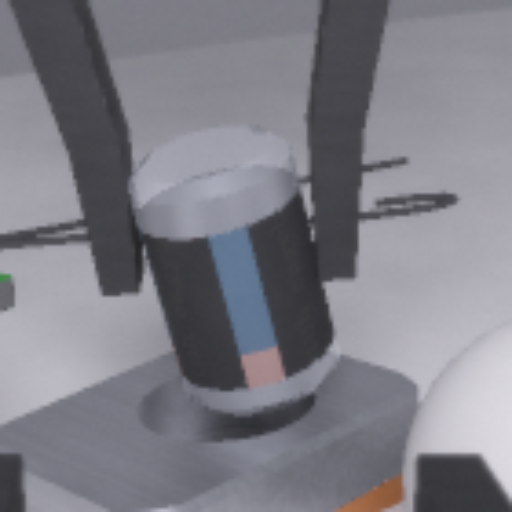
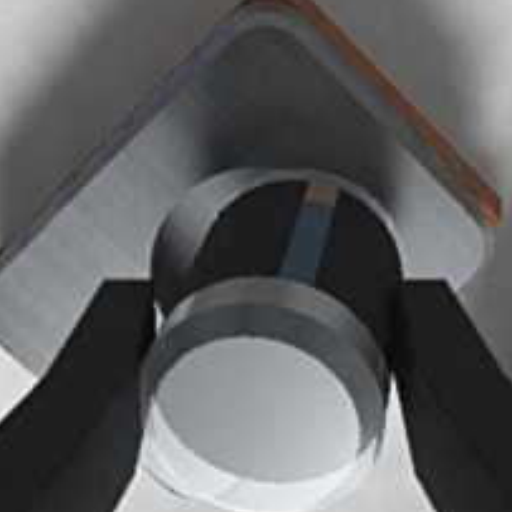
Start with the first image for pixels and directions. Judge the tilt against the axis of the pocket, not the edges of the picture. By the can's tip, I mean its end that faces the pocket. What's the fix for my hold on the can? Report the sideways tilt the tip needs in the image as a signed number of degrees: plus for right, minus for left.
-9°

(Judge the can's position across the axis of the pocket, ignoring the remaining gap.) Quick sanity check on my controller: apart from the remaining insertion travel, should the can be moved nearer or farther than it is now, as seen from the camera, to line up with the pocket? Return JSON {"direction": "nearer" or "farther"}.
{"direction": "nearer"}

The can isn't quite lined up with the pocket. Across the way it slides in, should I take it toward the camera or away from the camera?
toward

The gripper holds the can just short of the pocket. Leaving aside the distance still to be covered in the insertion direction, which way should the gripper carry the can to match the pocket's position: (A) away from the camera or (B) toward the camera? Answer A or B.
B

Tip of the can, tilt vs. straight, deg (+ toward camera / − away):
-6°

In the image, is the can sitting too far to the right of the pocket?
Yes
